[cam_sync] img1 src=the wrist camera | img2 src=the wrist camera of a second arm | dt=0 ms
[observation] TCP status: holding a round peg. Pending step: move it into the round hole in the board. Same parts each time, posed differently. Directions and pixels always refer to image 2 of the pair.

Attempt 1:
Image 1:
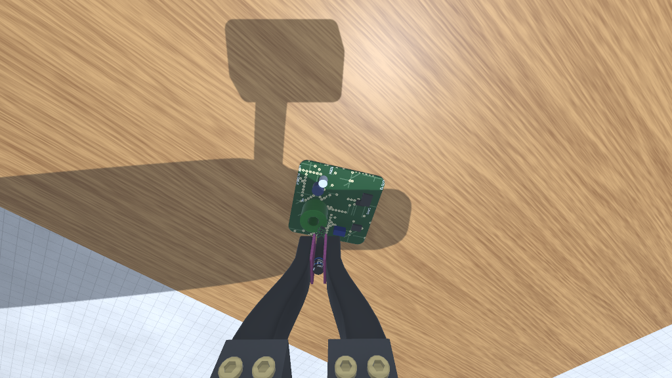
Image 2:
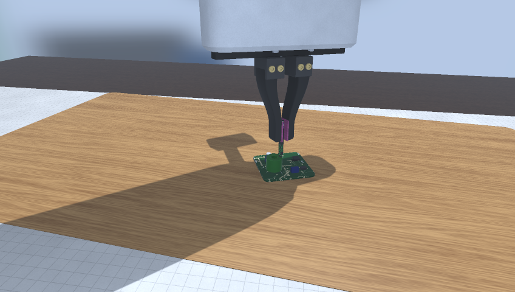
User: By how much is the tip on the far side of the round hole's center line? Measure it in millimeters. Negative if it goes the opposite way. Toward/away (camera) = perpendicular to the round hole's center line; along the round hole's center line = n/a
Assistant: 0
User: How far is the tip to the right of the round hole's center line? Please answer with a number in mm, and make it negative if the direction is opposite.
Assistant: +6
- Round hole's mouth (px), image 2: [274, 156]
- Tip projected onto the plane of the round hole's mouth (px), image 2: [280, 157]
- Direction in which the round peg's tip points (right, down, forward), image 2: [0.00, 0.93, 0.37]

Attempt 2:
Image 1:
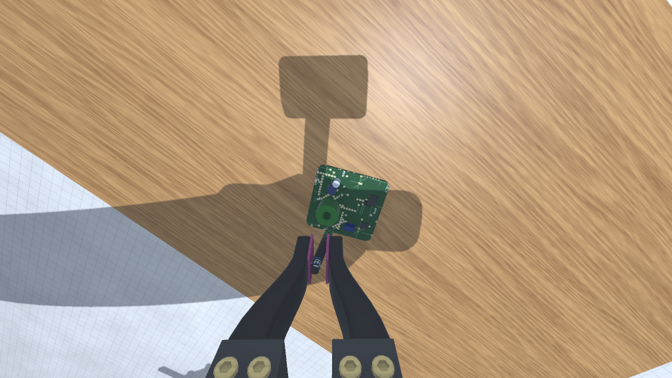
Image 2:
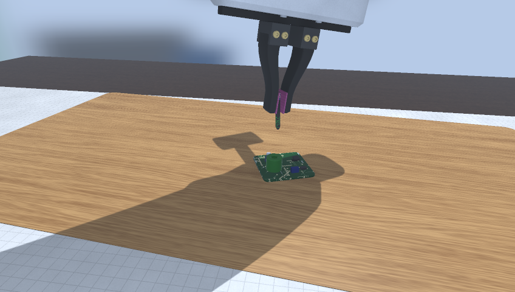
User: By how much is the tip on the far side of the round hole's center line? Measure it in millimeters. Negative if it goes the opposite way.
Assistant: +9
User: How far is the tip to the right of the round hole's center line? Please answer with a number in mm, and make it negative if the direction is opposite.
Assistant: +2
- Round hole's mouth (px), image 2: [274, 156]
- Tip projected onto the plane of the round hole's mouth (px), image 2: [276, 152]
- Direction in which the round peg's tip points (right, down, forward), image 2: [0.04, 0.89, 0.45]

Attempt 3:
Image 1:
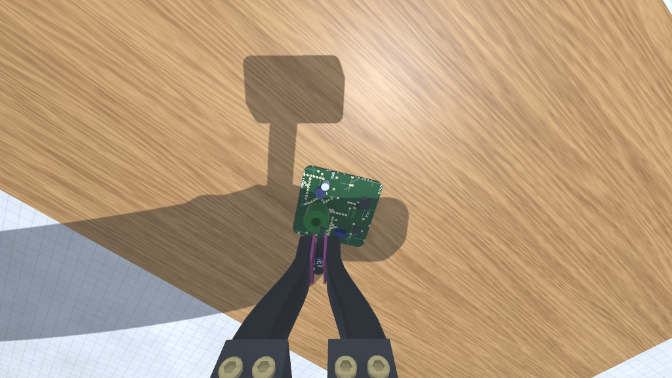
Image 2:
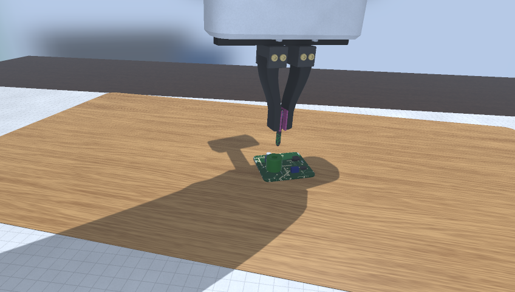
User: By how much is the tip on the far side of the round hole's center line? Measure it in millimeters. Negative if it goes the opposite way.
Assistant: +5
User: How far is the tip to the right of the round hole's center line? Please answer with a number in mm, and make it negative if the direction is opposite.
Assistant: +3
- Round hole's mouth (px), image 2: [274, 156]
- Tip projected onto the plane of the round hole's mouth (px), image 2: [277, 154]
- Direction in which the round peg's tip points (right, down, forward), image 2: [-0.05, 0.91, 0.42]

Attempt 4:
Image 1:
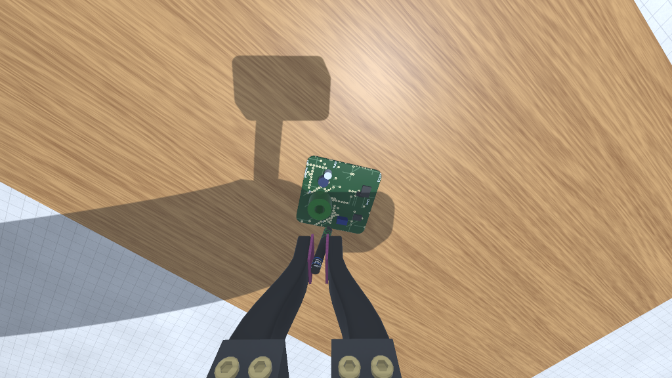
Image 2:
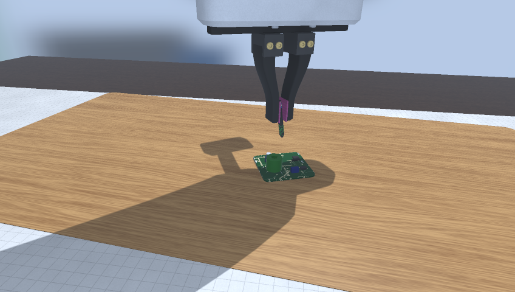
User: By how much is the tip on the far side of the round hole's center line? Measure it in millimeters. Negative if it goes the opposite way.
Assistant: +3
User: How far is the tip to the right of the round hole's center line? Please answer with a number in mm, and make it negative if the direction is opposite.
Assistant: +6
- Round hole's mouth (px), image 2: [274, 156]
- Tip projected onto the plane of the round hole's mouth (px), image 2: [280, 156]
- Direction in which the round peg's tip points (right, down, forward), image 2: [0.12, 0.86, 0.49]

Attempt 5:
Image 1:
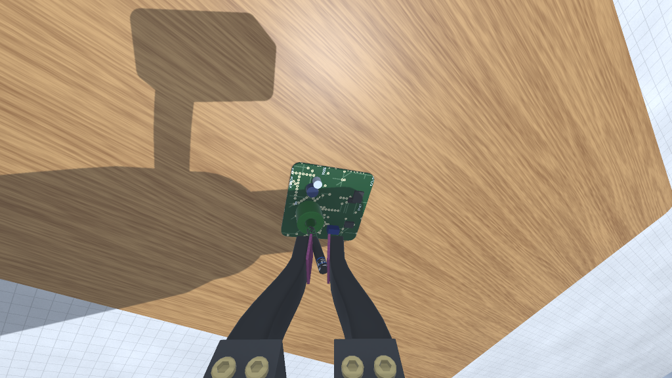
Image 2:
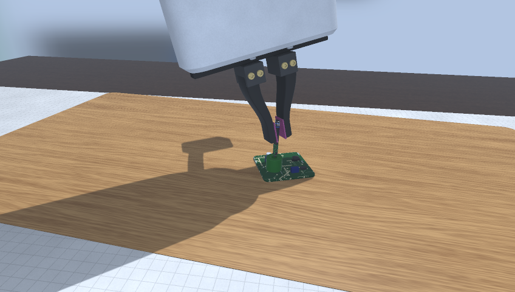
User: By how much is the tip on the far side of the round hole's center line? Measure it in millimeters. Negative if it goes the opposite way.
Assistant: -2
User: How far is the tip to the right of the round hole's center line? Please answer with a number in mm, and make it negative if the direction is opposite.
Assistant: +1
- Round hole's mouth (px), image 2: [274, 156]
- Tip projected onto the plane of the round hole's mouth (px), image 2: [274, 157]
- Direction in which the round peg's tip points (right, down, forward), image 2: [-0.05, 0.94, 0.35]

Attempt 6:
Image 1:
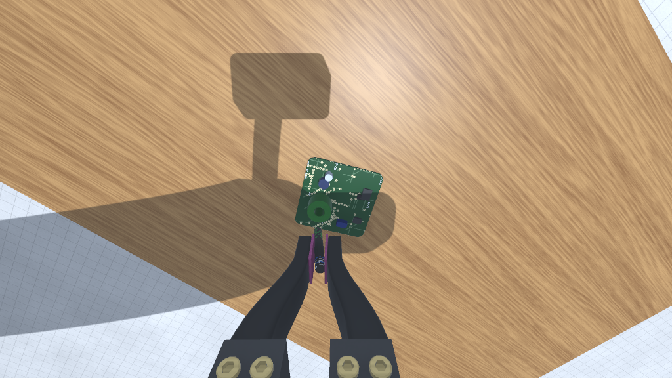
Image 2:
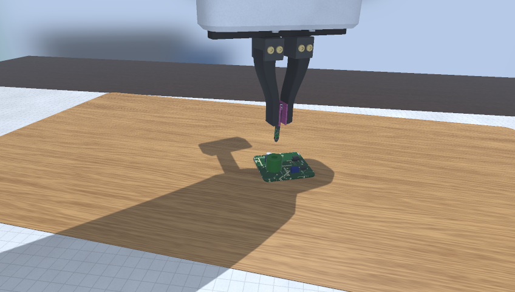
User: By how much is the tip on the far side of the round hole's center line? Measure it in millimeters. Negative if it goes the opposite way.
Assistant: -1
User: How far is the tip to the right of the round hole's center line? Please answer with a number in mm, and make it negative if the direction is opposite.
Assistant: +1
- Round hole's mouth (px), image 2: [274, 156]
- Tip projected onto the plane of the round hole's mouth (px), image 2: [275, 157]
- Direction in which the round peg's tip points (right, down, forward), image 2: [-0.08, 0.93, 0.35]
